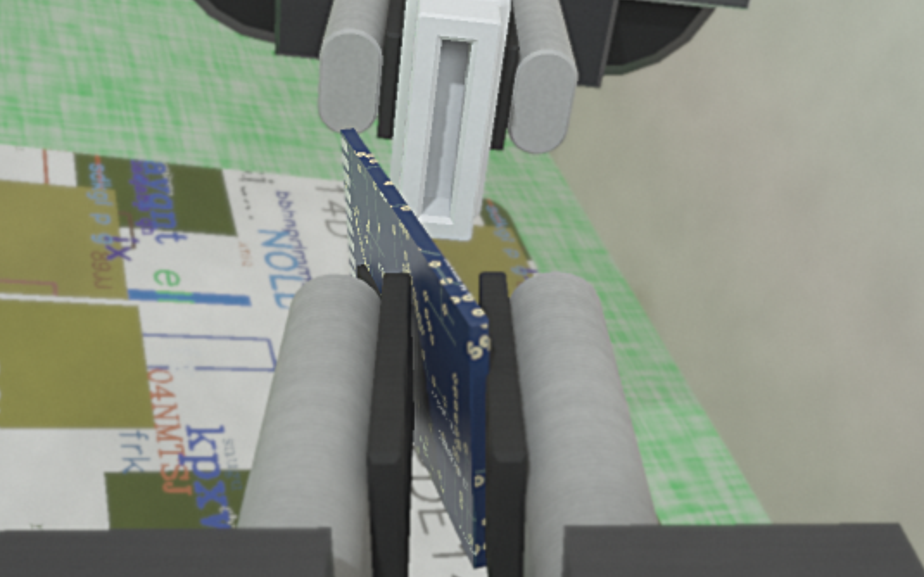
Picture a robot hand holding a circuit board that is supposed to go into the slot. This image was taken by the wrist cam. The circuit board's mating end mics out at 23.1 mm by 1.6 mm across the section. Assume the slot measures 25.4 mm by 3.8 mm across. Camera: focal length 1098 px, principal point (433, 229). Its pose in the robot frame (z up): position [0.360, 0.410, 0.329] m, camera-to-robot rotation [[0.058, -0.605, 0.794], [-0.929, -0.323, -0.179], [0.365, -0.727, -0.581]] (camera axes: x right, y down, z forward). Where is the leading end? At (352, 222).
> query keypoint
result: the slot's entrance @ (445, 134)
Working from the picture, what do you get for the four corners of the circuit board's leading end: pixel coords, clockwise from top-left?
(339, 129), (353, 127), (365, 308), (352, 310)

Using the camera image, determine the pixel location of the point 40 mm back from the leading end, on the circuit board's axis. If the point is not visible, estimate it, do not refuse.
(451, 398)

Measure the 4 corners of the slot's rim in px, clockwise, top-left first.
(441, 41), (472, 44), (449, 220), (421, 217)

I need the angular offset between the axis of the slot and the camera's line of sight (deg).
25.7°

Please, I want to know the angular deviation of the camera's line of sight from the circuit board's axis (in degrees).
25.4°

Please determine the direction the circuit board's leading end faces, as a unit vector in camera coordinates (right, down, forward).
[-0.27, -0.38, 0.88]

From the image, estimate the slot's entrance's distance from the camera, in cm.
14.3 cm

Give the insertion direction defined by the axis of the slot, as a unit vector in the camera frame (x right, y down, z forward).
[0.01, -0.51, 0.86]

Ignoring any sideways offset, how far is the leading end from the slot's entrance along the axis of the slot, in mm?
18.0 mm

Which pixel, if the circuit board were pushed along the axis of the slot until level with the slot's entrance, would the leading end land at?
(363, 153)

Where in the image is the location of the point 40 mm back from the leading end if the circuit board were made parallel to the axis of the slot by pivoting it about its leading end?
(317, 456)

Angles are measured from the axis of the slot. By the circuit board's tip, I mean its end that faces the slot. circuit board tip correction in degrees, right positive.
15.9

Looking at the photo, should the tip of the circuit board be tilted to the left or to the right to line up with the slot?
To the right.

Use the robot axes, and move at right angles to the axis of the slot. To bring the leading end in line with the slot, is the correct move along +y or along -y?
-y

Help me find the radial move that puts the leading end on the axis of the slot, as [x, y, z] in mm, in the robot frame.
[0.8, -9.1, 6.5]

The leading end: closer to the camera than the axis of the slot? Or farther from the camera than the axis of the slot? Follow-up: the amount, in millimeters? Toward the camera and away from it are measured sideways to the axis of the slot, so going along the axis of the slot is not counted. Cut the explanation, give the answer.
Farther, 3.6 mm

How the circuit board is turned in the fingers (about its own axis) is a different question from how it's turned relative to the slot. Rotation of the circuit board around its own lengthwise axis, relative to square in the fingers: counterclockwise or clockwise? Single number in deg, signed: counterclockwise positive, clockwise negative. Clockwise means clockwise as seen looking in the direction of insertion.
1.0

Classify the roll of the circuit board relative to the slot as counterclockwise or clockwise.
Counterclockwise

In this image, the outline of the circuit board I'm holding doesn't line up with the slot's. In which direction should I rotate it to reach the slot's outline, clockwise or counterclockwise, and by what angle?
Clockwise, 6.9°.

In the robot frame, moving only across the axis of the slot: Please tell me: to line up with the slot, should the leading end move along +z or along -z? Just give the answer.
+z

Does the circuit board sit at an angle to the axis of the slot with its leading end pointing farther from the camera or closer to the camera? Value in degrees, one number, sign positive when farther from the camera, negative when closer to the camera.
8.7

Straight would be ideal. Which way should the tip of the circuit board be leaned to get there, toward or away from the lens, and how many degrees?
Toward the lens, 8.7°

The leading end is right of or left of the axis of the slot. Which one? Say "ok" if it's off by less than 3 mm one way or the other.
Left

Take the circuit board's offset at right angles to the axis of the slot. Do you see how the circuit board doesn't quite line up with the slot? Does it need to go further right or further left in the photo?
It needs to go further right.
